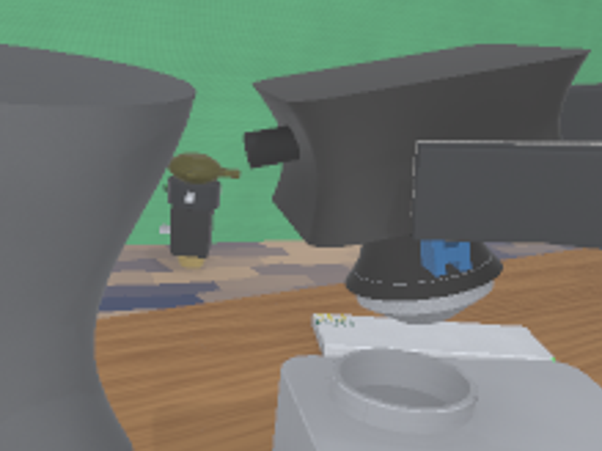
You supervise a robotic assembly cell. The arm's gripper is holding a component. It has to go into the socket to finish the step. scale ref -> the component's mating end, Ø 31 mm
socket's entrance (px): (404, 377)
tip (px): (426, 313)
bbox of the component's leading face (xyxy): [397, 303, 455, 324]
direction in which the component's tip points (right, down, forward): [0.13, 0.87, 0.47]
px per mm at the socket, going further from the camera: 1.6
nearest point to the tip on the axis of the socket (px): (416, 311)
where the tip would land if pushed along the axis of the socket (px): (414, 379)

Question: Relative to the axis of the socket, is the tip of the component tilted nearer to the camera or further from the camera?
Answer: further

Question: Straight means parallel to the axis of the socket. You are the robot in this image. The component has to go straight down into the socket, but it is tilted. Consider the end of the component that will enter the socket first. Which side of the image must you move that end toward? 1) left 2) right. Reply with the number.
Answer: 1

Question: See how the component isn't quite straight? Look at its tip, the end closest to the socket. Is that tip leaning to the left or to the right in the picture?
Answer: Right
